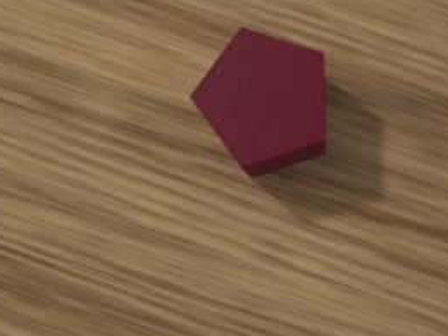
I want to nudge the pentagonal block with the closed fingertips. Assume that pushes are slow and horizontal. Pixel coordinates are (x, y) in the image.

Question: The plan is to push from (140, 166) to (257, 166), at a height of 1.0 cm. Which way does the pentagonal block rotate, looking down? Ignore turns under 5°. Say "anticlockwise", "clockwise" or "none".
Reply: anticlockwise
